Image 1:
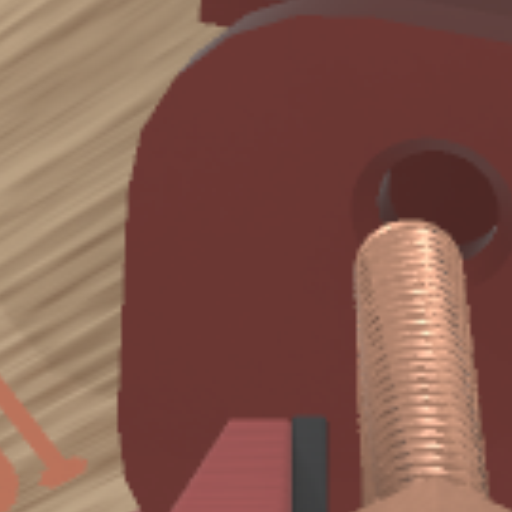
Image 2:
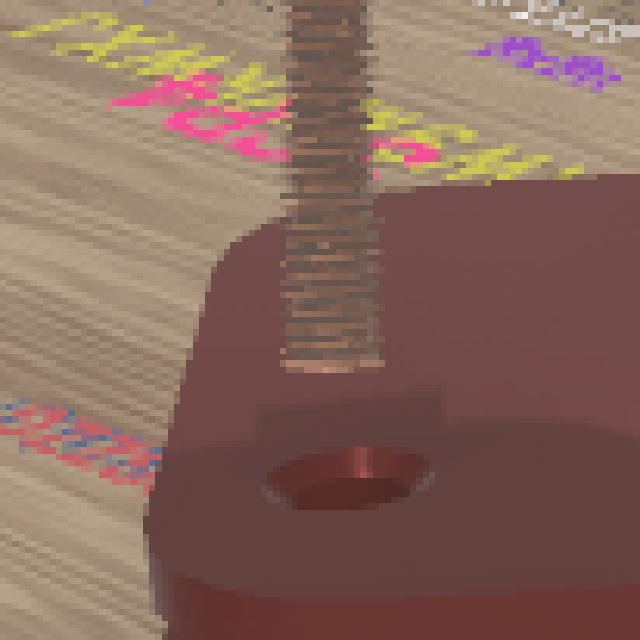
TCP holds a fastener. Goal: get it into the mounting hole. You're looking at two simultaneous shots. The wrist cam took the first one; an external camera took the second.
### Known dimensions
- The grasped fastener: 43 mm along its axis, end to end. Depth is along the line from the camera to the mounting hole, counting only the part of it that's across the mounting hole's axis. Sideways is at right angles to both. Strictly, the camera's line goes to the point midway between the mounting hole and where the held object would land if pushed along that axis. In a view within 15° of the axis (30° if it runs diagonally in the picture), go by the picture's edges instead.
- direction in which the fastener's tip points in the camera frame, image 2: [0.00, 0.98, 0.21]
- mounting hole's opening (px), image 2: [348, 478]
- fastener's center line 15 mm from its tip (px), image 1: [416, 379]
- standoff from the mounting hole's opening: 8.9 mm
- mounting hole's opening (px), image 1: [433, 217]
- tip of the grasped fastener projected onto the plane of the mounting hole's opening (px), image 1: [433, 214]
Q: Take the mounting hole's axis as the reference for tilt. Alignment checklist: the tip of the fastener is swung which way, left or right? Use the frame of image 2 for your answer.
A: left
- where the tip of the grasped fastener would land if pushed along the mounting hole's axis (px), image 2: [344, 478]
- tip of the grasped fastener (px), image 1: [408, 263]
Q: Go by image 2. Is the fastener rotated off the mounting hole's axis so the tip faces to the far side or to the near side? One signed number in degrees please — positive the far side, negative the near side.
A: -15
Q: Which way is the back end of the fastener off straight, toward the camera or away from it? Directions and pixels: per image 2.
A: Away from the camera, by 15°.
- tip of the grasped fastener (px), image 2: [333, 367]
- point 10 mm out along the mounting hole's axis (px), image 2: [335, 352]
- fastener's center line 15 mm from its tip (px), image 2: [329, 163]
